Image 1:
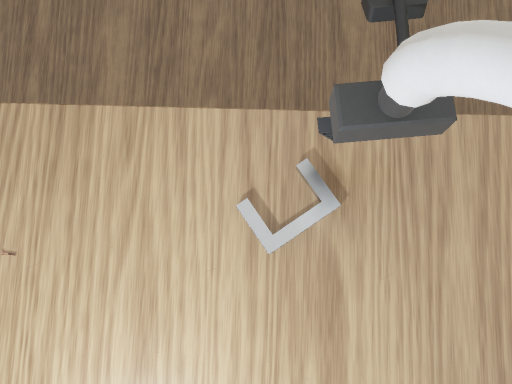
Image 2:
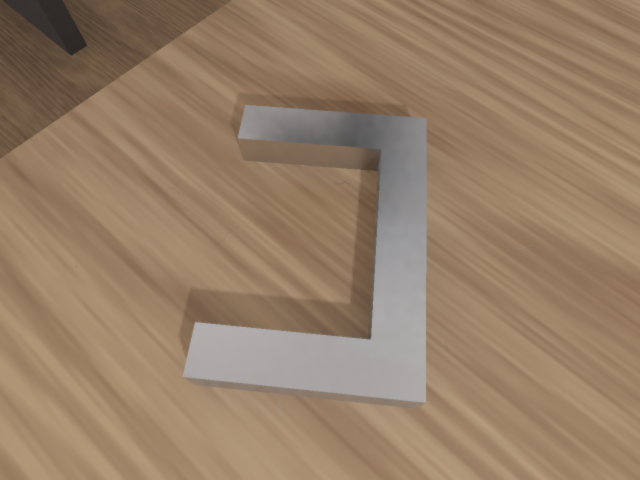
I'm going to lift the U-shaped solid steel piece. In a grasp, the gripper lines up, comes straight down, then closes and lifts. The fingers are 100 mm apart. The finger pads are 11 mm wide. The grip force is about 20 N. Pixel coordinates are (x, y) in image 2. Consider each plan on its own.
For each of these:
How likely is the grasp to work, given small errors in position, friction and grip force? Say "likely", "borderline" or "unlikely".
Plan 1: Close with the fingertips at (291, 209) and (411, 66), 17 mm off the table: unlikely
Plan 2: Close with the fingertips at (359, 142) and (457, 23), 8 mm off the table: unlikely
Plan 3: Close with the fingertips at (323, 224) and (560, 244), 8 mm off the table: likely
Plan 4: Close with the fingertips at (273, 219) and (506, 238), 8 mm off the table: likely
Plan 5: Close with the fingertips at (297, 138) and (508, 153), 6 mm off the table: unlikely
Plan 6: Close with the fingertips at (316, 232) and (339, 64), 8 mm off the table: borderline
